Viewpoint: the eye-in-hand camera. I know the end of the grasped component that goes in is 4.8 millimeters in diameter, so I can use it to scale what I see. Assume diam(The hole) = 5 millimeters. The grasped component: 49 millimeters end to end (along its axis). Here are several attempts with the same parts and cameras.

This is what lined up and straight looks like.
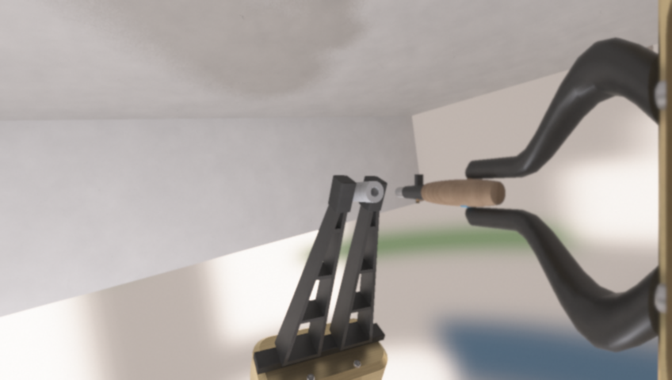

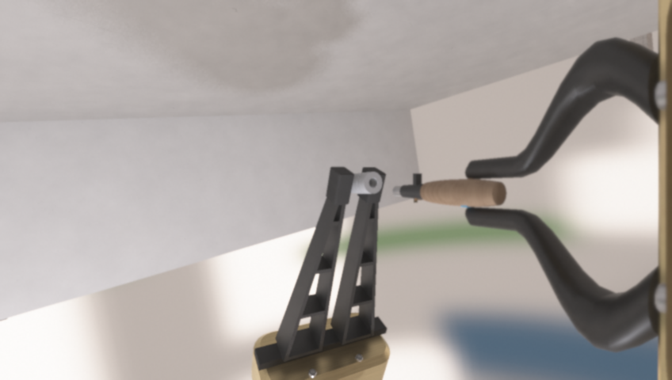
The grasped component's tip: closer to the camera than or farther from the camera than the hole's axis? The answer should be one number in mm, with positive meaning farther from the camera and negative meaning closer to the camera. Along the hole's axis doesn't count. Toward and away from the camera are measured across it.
1
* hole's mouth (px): (373, 182)
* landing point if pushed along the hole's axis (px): (374, 190)

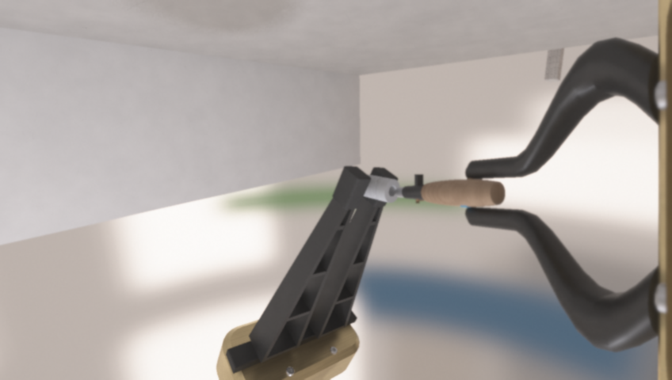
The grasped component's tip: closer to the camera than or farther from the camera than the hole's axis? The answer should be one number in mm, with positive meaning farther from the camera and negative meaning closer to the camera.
1
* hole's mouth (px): (392, 191)
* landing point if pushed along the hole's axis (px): (394, 191)

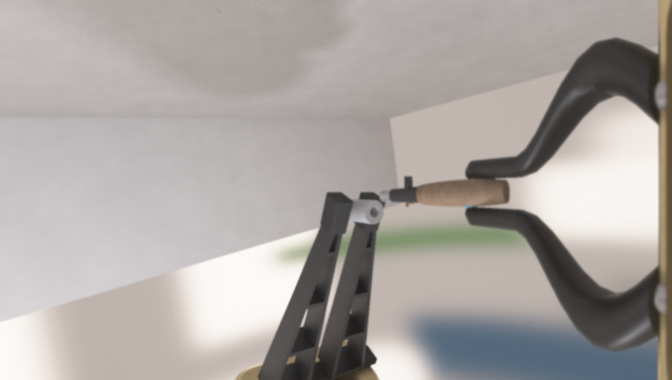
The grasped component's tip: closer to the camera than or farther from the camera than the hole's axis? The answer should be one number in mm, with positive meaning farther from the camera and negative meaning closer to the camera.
-3
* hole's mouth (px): (374, 212)
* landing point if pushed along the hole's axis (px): (370, 195)

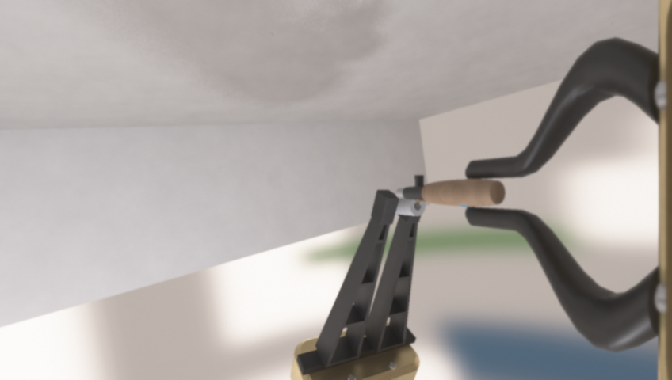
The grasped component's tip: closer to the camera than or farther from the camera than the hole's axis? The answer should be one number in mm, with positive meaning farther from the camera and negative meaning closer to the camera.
-29
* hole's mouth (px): (417, 206)
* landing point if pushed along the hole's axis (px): (376, 193)

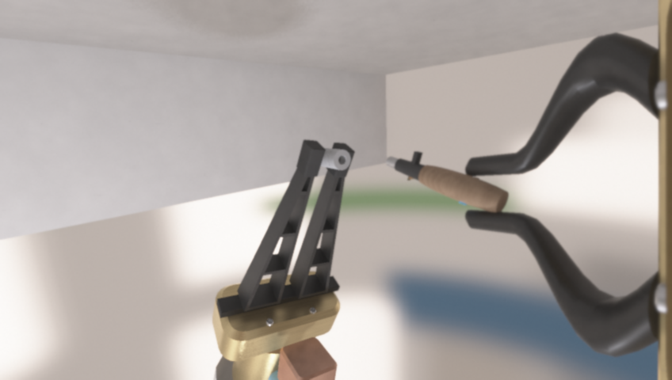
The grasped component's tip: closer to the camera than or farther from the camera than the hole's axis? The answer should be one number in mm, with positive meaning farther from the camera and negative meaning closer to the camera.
-2
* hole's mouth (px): (342, 160)
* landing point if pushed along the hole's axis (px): (340, 154)

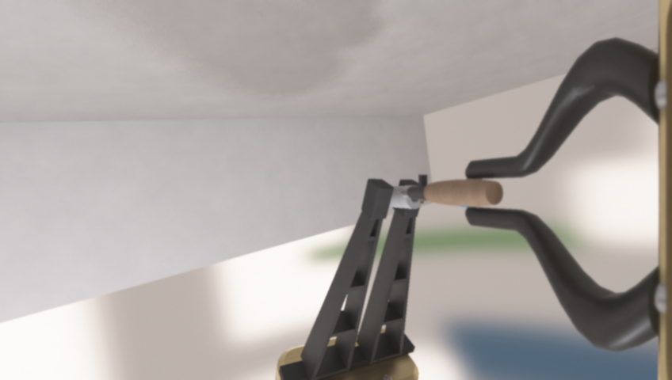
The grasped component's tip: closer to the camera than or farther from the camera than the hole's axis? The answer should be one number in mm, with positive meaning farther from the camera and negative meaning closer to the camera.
-6
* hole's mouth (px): (415, 197)
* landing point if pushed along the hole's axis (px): (404, 192)

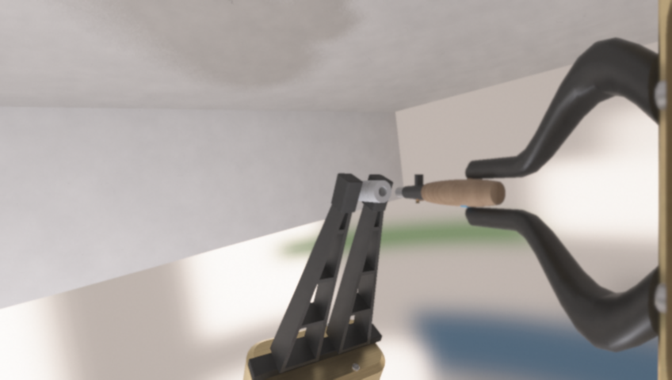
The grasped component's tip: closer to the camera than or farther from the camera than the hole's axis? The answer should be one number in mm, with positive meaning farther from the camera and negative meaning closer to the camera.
0
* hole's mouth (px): (382, 191)
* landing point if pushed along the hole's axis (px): (382, 191)
